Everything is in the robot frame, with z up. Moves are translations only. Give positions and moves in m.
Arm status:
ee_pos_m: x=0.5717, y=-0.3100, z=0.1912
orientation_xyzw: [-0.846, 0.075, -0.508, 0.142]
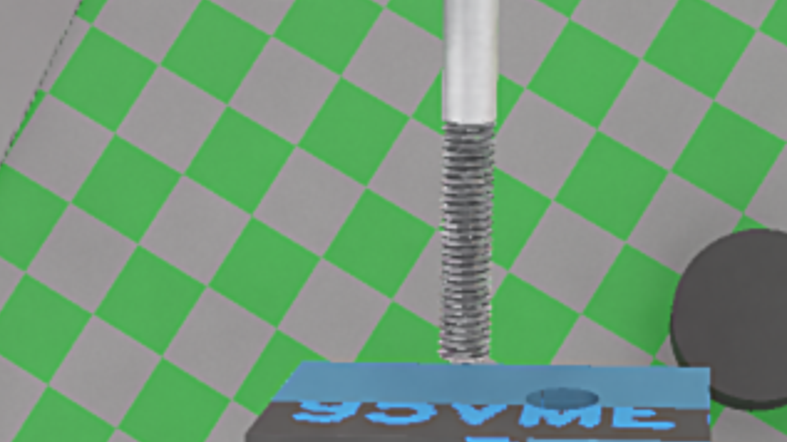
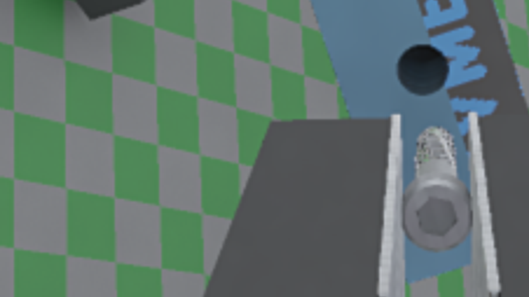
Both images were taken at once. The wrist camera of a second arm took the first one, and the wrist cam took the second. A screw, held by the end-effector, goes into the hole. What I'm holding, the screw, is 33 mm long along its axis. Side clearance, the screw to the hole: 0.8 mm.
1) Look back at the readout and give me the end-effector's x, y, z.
x=0.5717, y=-0.3100, z=0.1912
